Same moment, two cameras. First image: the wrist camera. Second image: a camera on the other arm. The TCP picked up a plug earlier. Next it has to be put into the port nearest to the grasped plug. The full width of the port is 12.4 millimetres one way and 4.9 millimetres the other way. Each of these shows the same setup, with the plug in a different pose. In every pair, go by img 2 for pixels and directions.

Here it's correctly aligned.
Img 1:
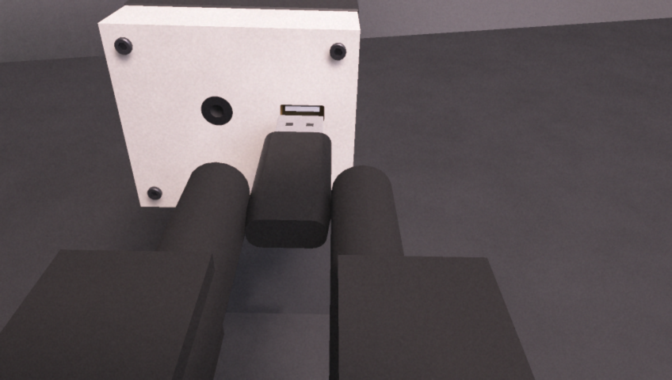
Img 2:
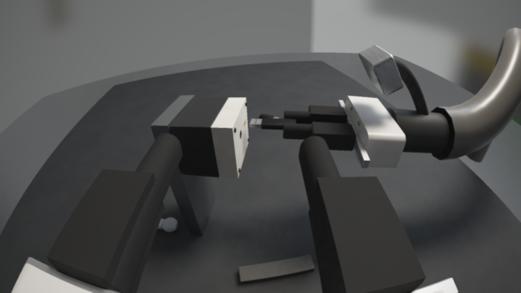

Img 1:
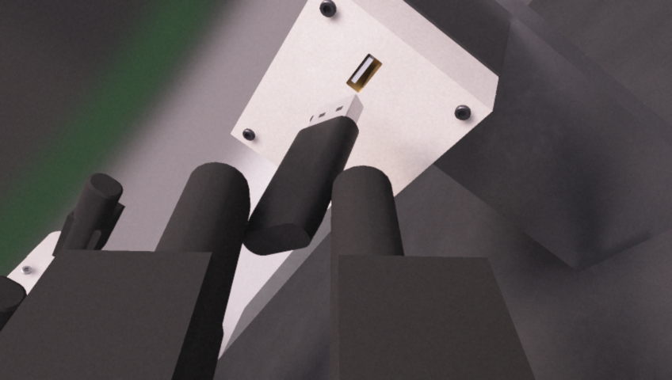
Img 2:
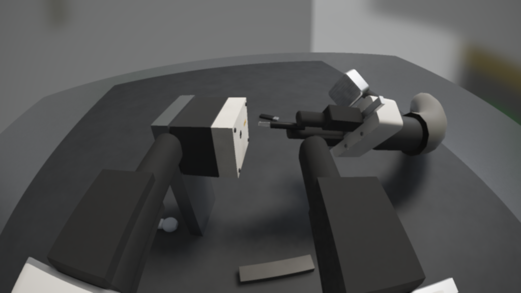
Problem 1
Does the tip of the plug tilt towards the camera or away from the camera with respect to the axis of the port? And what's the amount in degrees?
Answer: 3 degrees towards
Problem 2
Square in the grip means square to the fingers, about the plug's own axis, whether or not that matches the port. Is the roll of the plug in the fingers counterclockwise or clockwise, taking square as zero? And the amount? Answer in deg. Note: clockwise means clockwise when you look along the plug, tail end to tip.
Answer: 32 degrees counterclockwise
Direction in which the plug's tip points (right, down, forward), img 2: [-1.00, -0.06, 0.06]

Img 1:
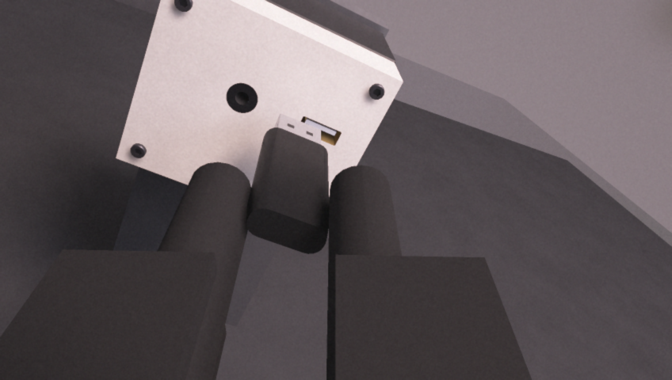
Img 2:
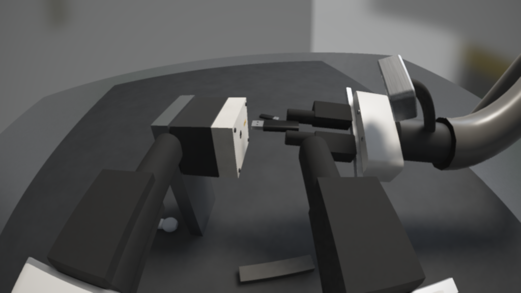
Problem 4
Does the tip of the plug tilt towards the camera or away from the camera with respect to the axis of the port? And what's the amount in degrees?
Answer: 0 degrees
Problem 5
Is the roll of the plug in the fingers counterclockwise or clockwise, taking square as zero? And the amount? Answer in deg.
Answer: 23 degrees clockwise
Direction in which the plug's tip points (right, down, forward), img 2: [-0.99, -0.05, 0.11]

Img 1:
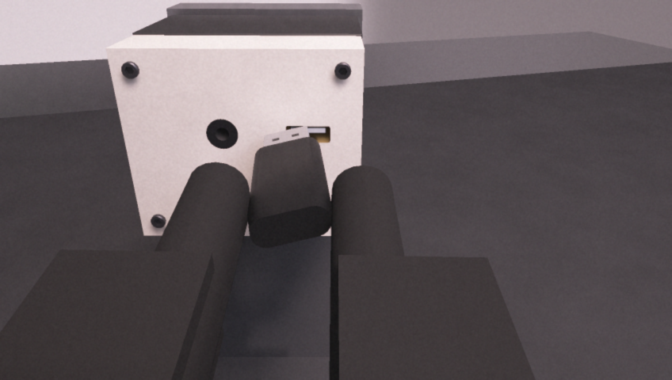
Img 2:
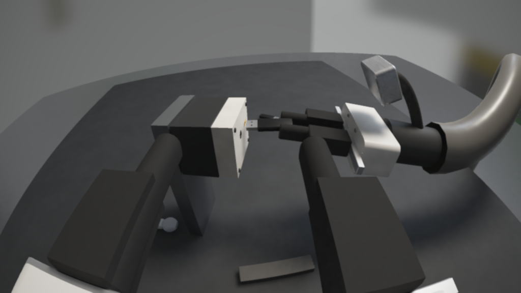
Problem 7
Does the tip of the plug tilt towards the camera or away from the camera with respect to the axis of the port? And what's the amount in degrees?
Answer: 5 degrees towards
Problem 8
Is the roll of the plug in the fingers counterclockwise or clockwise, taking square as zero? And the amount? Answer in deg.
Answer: 13 degrees counterclockwise
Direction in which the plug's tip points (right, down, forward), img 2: [-1.00, 0.02, 0.04]

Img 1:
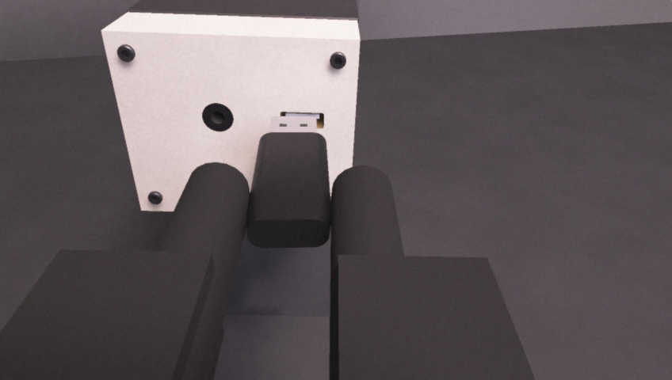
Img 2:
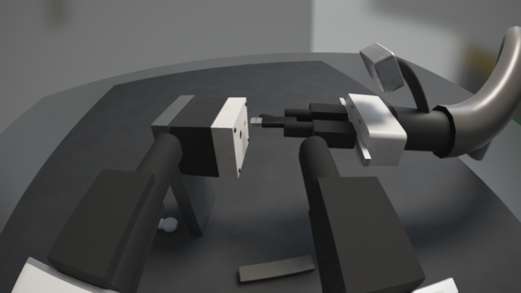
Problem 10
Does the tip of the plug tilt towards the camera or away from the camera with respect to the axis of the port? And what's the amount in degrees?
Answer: 2 degrees towards
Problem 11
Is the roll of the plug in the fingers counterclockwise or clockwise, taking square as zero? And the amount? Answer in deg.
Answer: 0 degrees
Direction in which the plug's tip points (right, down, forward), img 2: [-1.00, -0.01, 0.08]

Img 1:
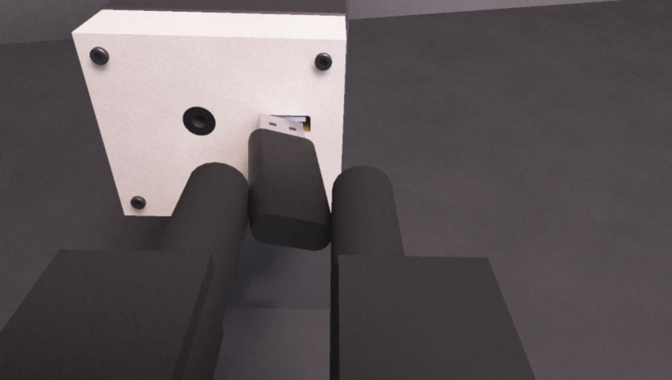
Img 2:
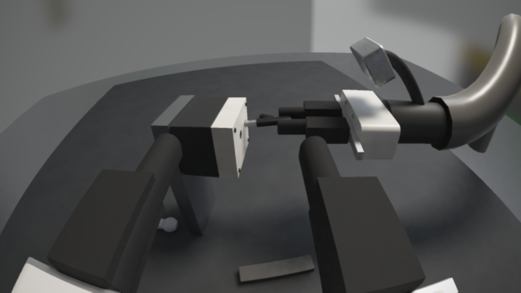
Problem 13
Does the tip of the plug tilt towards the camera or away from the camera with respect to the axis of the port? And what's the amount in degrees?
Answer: 6 degrees towards
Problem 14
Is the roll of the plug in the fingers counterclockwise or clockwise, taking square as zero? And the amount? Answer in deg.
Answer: 17 degrees clockwise
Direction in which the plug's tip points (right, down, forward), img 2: [-1.00, 0.09, 0.03]
